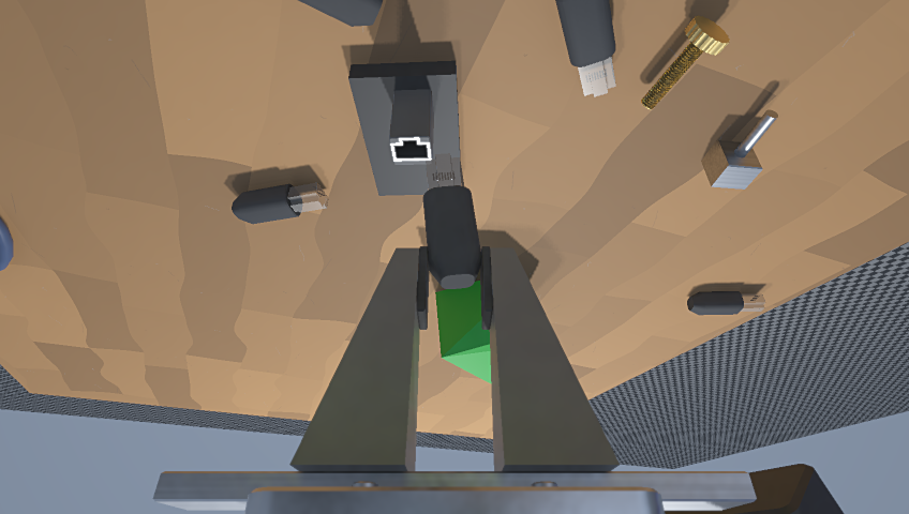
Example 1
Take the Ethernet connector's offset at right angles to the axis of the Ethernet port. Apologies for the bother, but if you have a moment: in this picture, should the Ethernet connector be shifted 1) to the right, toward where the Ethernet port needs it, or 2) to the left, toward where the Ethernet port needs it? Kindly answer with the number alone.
2
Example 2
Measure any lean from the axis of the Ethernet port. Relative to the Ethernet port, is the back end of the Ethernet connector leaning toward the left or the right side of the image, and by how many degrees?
Toward the right side, 6 degrees
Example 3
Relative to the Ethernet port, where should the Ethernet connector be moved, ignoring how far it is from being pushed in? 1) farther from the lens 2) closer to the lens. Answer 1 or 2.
1
